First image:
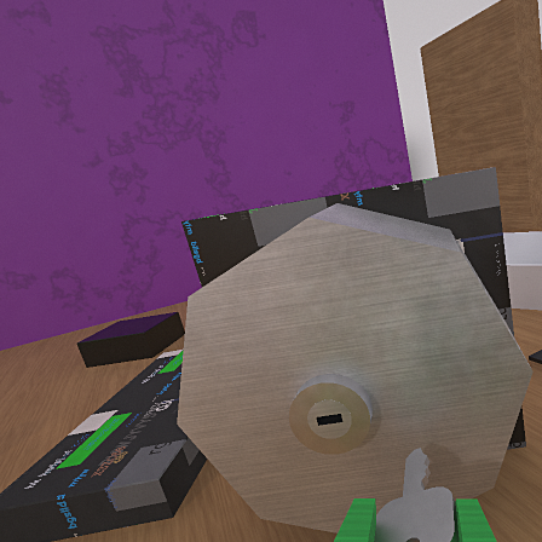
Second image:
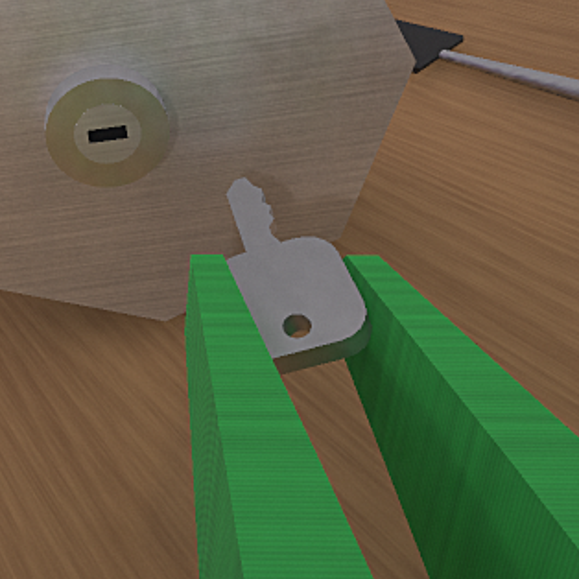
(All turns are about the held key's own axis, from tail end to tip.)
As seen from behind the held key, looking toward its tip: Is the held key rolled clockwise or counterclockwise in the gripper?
counterclockwise

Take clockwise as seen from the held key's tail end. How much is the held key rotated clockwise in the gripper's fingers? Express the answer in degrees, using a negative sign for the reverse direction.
-22.0
